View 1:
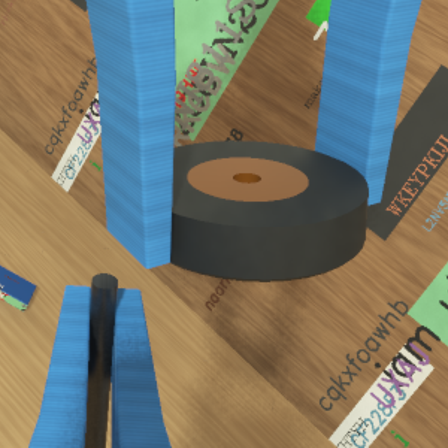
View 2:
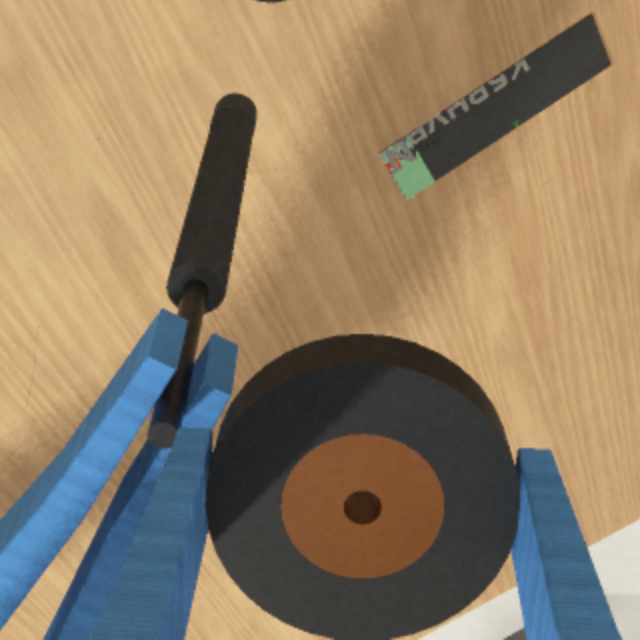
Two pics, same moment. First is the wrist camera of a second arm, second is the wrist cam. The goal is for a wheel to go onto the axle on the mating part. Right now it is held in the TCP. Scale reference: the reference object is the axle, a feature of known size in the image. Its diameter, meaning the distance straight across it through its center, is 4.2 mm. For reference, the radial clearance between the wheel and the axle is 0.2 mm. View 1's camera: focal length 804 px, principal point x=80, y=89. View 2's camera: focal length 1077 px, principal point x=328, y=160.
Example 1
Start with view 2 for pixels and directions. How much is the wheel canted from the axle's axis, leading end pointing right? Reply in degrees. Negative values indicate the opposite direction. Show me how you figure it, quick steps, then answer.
Leading end at x=361, y=467
10 mm back along its center line: x=362, y=512
If it were straight, that would be at x=364, y=521
The difference has a component of 2.3 px left
At about 8.34 px/mm, that's 2.3 / 8.34 = 0.3 mm
Its tail end leans asin(0.3 / 10) = 2° that way, so its leading end points right
Final answer: +2

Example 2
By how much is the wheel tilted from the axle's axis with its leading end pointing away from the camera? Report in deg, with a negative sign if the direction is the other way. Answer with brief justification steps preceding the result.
Leading end at x=361, y=467
10 mm back along its center line: x=362, y=512
If it were straight, that would be at x=364, y=521
The difference has a component of 8.3 px towards the camera
At about 6.73 px/mm, that's 8.3 / 6.73 = 1.2 mm
Its tail end leans asin(1.2 / 10) = 7° that way, so its leading end points away from the camera
Final answer: +7

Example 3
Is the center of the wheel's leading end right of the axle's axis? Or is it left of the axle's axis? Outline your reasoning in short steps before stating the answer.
Leading end at x=361, y=467, axle at x=163, y=435
Gap along the axis ≈ 4.2 mm
Pushed straight on, it lands at x=360, y=447
Its miss has a component of 197.4 px right
Scale that way ≈ 7.61 px/mm
Offset = 197.4 / 7.61 = 25.9 mm
Final answer: Right
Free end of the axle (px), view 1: x=104, y=281
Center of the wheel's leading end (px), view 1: x=245, y=228
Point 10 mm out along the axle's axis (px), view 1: x=108, y=225
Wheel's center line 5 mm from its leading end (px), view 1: x=246, y=200
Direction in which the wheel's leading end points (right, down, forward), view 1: [0.03, 0.96, 0.26]
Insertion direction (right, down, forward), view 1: [-0.05, 0.93, 0.36]
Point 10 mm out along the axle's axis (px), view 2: x=151, y=485
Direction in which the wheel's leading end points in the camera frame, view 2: [0.01, -0.26, 0.97]
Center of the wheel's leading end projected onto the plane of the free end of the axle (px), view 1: x=242, y=250
